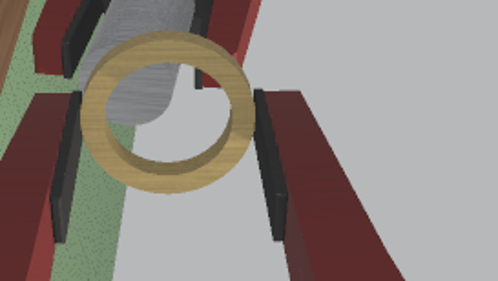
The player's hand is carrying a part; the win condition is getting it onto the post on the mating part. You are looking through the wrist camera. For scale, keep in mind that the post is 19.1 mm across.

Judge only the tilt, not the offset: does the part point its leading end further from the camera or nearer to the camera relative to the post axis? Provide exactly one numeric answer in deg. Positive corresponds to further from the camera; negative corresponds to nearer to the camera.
9
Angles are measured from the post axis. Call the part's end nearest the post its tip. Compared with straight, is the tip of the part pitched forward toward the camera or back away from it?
The tip is pitched back away from the camera.
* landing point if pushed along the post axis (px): (174, 82)
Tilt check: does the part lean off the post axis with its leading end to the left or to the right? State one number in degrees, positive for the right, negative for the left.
-7
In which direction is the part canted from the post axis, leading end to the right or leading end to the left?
left
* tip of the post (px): (124, 86)
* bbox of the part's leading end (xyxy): [82, 30, 252, 179]
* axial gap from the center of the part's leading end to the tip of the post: 9.2 mm
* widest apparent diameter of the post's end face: 96 px
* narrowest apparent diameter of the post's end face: 78 px
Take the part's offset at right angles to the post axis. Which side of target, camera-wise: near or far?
Near.
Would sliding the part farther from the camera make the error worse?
No
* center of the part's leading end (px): (167, 108)
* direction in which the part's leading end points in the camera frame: [-0.02, -0.32, 0.95]
